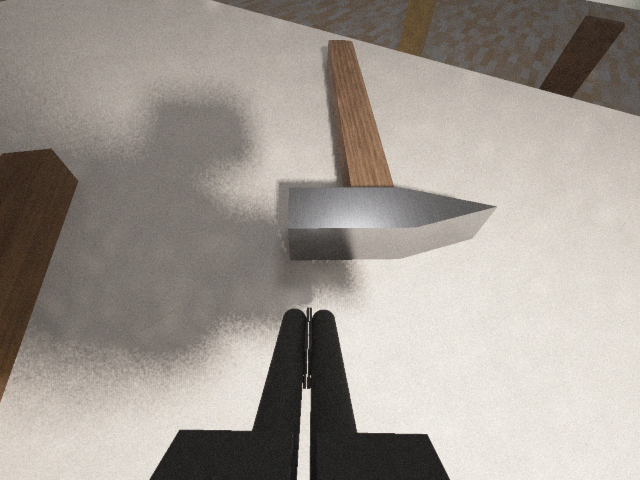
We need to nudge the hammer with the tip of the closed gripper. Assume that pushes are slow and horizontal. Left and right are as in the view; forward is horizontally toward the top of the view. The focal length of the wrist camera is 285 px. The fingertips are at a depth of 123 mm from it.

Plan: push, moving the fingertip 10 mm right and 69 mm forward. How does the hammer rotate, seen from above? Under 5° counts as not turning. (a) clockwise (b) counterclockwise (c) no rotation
a

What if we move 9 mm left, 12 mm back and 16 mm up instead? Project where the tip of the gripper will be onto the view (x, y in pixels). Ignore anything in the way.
(285, 336)
